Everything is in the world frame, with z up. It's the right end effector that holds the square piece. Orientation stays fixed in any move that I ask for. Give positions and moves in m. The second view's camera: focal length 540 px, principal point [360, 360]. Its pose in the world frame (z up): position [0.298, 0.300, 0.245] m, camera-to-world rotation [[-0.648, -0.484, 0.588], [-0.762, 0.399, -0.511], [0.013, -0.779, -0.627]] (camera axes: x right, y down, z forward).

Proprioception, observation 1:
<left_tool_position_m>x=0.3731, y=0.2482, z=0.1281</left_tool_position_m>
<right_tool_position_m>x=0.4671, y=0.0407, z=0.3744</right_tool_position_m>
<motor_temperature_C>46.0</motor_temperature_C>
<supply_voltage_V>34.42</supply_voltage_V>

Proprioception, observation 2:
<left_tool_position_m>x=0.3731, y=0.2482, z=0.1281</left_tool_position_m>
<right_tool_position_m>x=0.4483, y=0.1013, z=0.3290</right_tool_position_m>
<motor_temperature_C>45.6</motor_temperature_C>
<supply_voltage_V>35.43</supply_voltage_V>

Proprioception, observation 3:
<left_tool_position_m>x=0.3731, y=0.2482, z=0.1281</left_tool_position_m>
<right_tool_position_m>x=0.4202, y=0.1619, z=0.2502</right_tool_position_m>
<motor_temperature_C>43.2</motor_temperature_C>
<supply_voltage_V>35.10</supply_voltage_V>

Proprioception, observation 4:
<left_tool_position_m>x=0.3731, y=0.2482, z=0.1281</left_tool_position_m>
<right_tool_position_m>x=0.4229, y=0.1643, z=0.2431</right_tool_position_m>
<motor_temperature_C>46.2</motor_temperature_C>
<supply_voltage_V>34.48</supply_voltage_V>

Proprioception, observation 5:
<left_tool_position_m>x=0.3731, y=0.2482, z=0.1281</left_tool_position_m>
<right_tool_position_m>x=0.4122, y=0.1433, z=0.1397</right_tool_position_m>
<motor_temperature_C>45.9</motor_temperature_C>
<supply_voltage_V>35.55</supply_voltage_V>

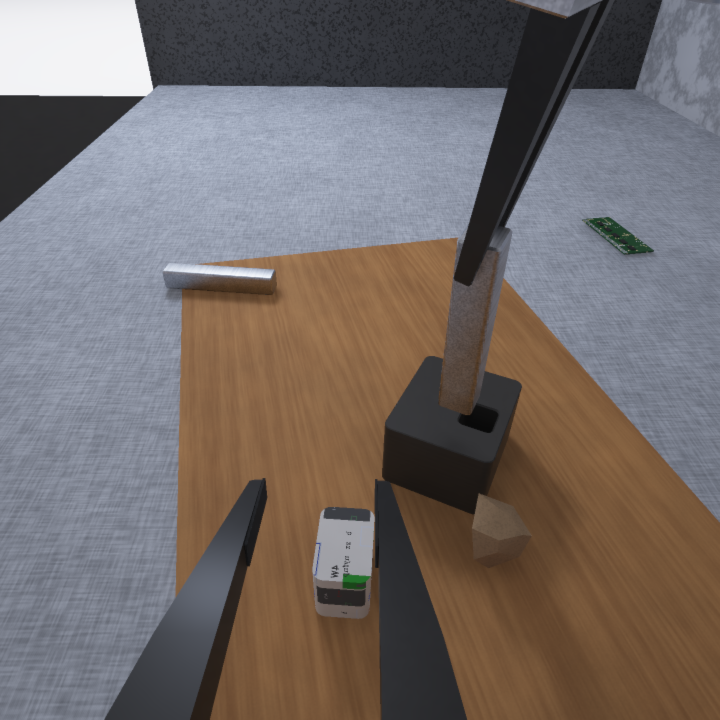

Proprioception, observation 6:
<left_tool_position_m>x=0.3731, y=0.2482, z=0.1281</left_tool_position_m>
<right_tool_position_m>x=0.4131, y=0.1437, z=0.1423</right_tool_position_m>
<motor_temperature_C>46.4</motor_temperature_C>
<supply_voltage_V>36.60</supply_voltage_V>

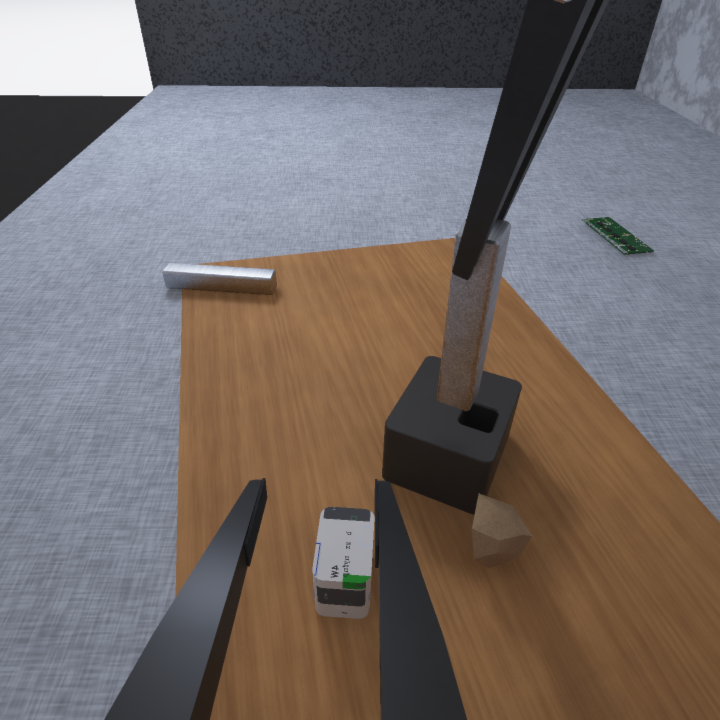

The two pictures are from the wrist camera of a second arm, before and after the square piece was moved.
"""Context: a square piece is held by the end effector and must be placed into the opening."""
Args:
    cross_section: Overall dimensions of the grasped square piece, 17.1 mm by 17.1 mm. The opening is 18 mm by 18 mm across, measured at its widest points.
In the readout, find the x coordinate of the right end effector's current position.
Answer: 0.4131
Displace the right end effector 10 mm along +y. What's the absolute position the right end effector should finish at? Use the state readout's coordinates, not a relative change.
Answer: x=0.4131, y=0.1537, z=0.1423
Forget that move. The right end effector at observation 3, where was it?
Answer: x=0.4202, y=0.1619, z=0.2502
